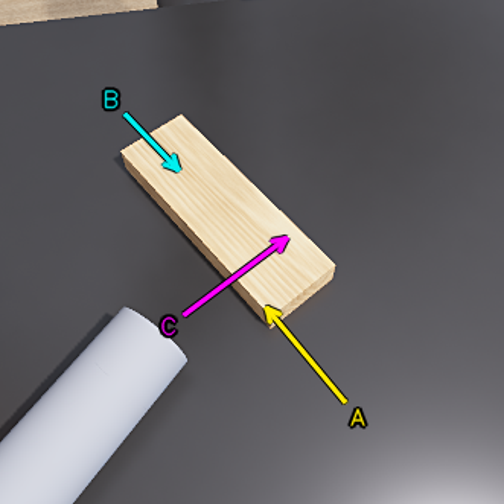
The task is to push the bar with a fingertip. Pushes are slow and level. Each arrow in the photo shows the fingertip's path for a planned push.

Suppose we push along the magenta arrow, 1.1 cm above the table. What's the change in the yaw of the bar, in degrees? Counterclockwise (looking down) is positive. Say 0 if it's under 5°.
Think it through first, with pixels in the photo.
The push goes from (184, 314) to (285, 238).
In the photo, it goes mostly right.
The center of mass is at (222, 212).
The push's line passes below the center of mass.
Pushing right, below the center of mass, turns it counterclockwise.
Answer: 33
